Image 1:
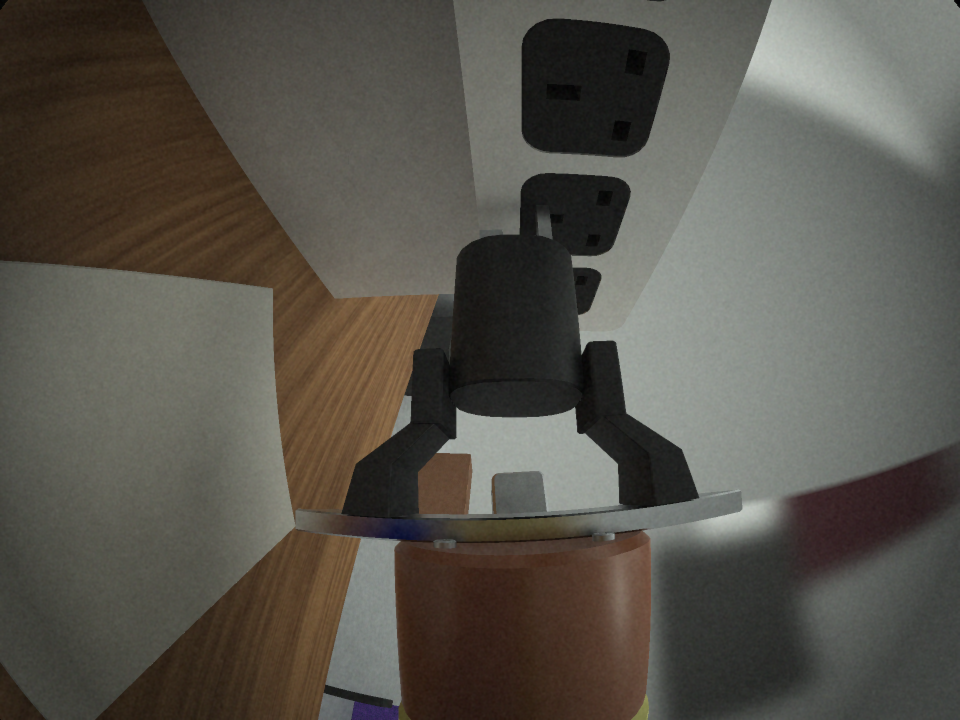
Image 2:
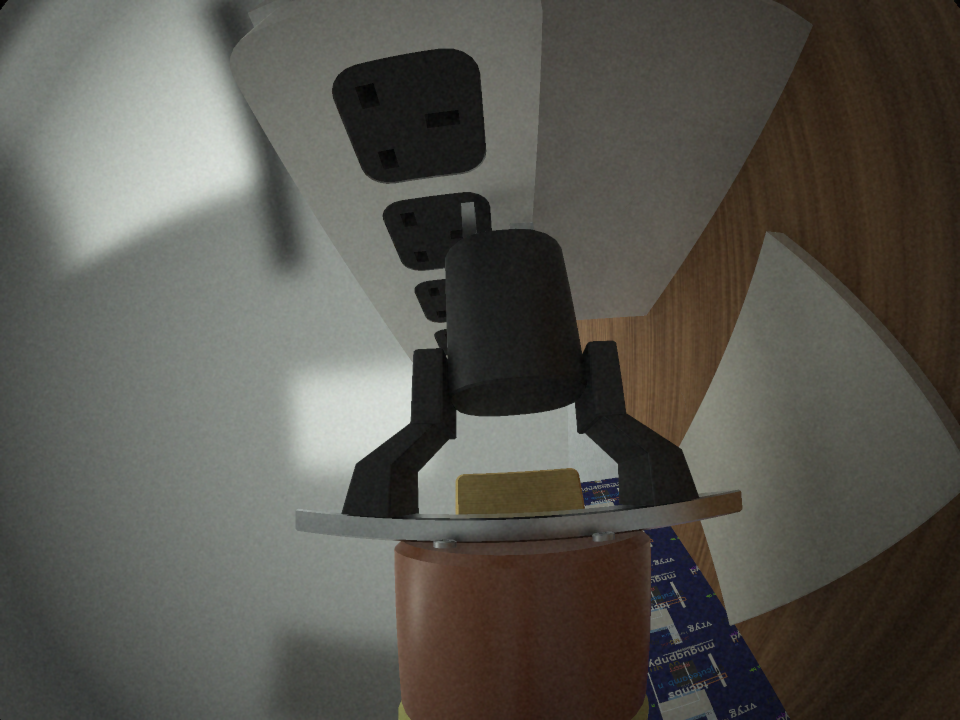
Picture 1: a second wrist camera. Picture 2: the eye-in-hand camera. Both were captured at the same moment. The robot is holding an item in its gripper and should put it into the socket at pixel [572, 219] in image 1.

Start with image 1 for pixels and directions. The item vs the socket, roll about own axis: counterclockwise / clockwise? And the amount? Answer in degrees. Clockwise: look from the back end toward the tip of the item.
0°
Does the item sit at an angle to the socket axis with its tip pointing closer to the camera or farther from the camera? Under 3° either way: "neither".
neither
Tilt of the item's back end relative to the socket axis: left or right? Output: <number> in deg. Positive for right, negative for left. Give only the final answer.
0
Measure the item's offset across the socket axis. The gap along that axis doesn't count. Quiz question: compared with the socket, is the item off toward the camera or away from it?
Away from it
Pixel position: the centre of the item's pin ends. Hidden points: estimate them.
(512, 232)
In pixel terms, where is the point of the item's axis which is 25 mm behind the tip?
(514, 291)
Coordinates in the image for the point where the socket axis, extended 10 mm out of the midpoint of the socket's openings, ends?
(575, 241)
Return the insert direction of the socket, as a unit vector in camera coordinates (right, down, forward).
[0.03, -0.93, 0.36]
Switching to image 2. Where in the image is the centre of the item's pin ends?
(499, 227)
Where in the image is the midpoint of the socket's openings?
(441, 236)
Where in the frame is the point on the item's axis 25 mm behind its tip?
(506, 288)
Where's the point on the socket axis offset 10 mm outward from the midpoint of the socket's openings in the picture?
(441, 258)
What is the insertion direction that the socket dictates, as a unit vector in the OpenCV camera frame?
[-0.07, -0.94, 0.34]
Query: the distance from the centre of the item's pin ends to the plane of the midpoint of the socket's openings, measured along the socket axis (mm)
2
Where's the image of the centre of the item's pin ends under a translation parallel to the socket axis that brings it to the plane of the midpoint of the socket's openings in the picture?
(498, 222)
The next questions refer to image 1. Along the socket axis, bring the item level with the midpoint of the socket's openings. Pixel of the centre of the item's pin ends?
(512, 227)
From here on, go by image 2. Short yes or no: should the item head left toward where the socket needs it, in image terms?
Yes
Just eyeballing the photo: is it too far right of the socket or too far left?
It's too far right.
